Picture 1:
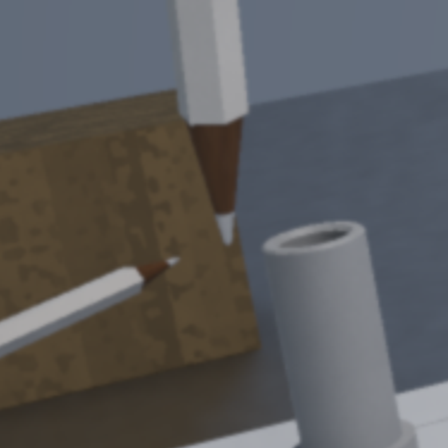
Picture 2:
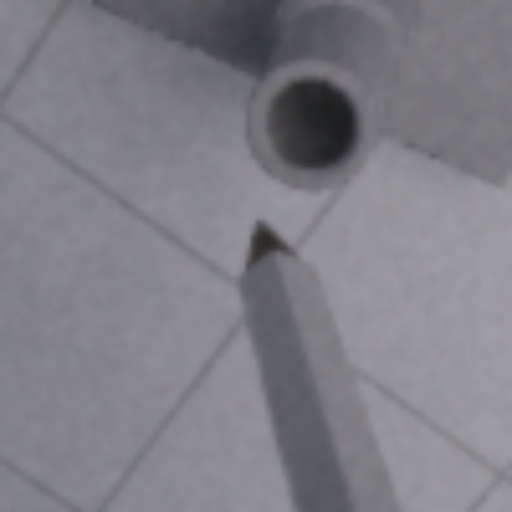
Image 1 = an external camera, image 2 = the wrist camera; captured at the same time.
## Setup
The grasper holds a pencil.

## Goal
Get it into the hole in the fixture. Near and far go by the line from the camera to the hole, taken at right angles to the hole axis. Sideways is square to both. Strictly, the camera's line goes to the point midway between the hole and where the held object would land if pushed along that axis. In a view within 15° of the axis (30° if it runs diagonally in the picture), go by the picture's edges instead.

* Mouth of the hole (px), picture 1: (313, 236)
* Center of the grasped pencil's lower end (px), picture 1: (228, 242)
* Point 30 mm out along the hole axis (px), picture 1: (275, 38)
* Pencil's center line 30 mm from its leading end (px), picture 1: (206, 49)
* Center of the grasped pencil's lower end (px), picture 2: (259, 222)
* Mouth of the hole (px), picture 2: (310, 127)
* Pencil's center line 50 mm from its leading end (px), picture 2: (316, 413)
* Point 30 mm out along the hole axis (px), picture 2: (281, 200)
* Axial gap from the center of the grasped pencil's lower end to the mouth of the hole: 2.0 mm
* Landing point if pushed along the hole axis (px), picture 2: (261, 217)
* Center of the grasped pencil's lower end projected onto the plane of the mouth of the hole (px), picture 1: (230, 256)

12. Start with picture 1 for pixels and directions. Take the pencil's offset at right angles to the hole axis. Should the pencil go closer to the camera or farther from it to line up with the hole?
Farther

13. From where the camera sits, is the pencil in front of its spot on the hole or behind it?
in front

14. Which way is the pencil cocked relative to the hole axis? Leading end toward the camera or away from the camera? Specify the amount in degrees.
Away, 13°

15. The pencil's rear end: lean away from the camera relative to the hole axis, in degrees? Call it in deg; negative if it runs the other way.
-13

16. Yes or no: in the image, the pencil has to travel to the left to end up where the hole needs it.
No

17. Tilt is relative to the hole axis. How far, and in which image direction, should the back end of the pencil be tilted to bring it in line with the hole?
5° to the left

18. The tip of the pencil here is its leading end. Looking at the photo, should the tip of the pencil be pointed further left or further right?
It should be pointed further right.
